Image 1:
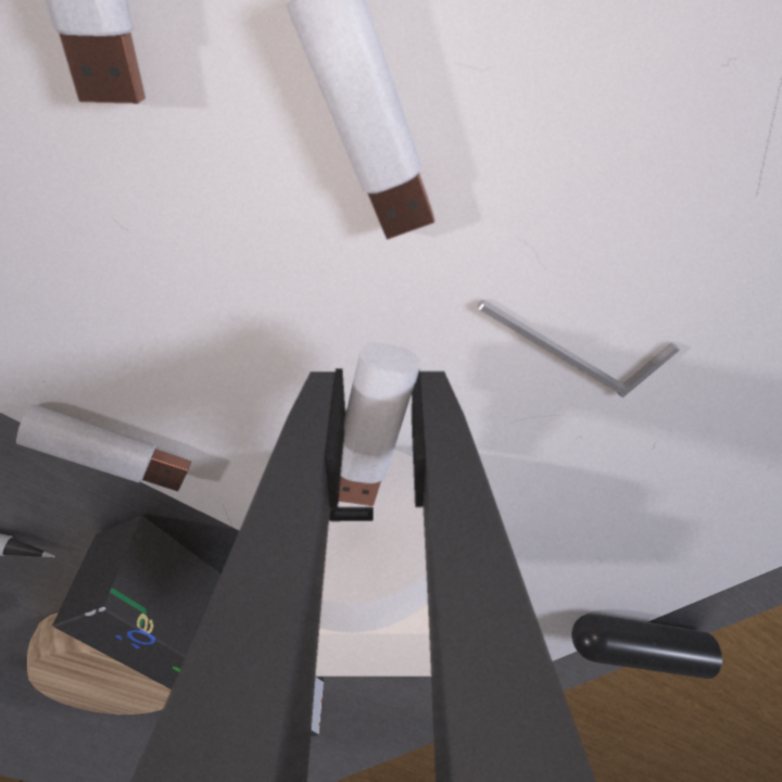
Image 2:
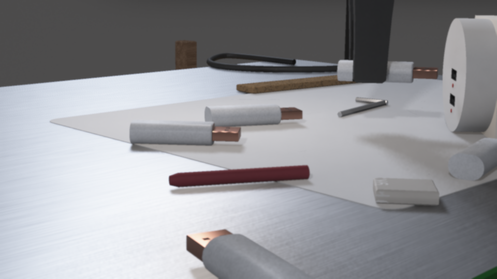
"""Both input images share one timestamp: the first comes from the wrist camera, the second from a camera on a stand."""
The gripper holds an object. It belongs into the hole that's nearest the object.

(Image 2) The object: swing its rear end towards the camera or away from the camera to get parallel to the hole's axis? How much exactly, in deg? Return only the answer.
Towards, 12 deg
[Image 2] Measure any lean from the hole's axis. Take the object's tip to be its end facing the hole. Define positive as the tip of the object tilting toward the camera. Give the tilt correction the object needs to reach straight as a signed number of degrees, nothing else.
-12
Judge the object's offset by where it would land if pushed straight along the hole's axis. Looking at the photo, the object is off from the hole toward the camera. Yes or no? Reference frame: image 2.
No
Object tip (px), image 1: [352, 497]
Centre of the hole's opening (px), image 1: [351, 514]
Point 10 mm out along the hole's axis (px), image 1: [349, 491]
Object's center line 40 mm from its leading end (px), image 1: [382, 388]
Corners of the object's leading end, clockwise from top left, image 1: [331, 488], [374, 494], [373, 507], [330, 501]
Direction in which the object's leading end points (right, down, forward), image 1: [-0.21, 0.76, 0.62]
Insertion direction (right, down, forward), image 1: [0.00, 0.77, 0.64]
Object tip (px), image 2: [437, 73]
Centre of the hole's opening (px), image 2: [453, 74]
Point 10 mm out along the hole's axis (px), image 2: [433, 74]
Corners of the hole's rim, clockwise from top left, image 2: [451, 67], [456, 70], [456, 81], [451, 78]
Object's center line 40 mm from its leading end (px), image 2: [357, 70]
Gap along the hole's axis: 0.8 cm
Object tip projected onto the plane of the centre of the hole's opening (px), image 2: [453, 73]
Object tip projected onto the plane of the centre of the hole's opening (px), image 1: [353, 515]
